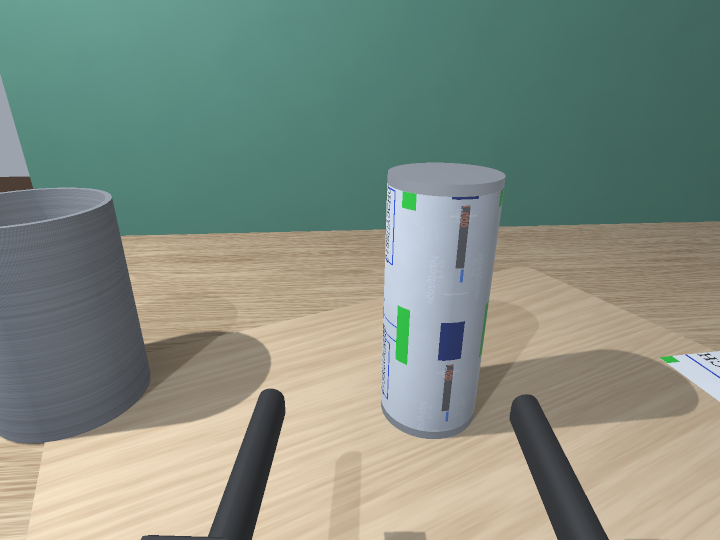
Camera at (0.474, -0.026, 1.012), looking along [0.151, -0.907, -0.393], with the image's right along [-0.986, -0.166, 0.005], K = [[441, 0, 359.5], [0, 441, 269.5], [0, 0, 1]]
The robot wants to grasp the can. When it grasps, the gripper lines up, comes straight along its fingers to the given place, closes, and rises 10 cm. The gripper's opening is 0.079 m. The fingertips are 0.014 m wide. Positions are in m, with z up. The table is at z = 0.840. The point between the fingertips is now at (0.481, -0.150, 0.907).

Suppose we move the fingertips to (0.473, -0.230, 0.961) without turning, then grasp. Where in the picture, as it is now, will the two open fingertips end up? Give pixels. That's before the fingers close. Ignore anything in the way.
(349, 200) and (520, 202)

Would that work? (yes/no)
yes
